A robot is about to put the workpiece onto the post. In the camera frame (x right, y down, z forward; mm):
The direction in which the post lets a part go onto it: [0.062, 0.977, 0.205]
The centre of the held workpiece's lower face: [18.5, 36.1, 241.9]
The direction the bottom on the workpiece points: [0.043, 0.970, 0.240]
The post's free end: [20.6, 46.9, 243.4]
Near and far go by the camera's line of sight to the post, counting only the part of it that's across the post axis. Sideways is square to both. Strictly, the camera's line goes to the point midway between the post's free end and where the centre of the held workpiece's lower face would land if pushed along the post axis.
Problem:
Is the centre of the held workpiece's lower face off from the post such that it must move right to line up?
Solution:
Yes
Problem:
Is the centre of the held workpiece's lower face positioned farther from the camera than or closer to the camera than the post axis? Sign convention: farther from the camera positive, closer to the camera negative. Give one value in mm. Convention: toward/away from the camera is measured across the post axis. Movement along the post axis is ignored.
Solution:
0.7
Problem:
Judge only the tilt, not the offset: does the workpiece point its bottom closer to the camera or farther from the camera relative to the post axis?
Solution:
Farther
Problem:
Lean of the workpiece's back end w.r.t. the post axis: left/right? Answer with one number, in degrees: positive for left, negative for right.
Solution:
-1
